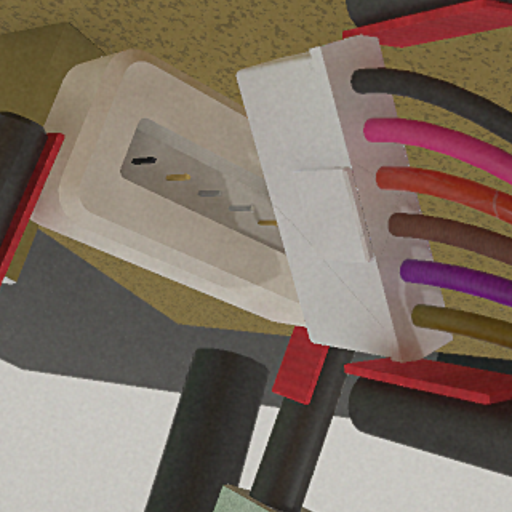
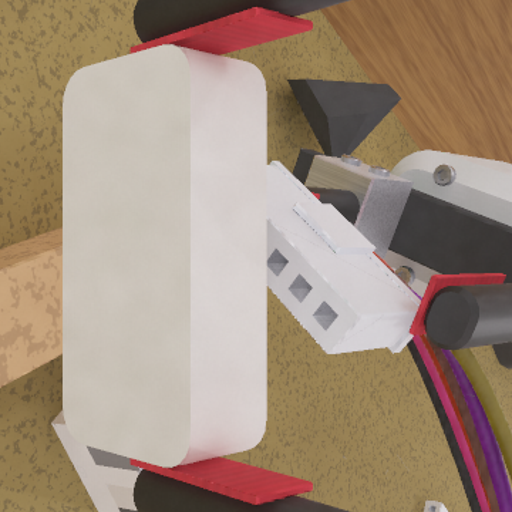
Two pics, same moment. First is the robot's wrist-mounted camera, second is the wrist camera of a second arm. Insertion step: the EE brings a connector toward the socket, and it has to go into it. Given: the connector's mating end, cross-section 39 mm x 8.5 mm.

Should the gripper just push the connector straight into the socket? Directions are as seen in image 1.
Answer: No. Turn the connector 49 deg counterclockwise, as seen from its rear end. Then push it straight in.
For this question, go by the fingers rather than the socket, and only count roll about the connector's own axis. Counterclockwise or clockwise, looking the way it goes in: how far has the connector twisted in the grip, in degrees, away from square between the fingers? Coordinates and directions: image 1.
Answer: counterclockwise, 18 degrees
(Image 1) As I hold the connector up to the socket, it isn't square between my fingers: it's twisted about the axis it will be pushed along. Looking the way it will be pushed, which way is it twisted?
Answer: Counterclockwise
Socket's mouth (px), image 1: (242, 200)
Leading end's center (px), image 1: (296, 201)
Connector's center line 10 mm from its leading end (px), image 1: (342, 201)
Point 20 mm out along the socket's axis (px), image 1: (324, 200)
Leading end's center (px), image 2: (265, 250)
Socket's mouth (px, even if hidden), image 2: (207, 247)
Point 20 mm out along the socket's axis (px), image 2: (289, 248)
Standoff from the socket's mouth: 13.5 mm
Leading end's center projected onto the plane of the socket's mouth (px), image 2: (207, 249)
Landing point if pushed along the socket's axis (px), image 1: (243, 202)
